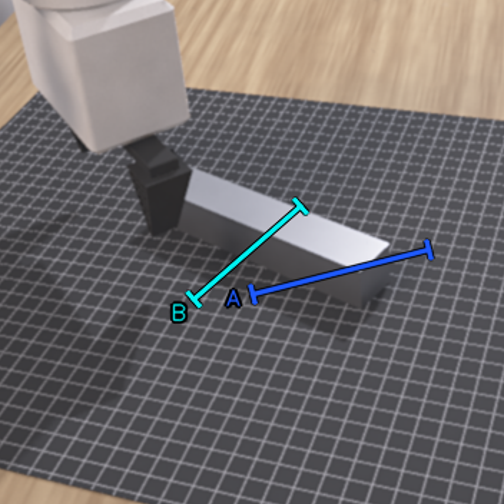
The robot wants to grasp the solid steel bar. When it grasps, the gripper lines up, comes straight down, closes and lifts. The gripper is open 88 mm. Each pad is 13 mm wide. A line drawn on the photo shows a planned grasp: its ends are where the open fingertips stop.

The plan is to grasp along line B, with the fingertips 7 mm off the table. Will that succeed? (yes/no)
yes
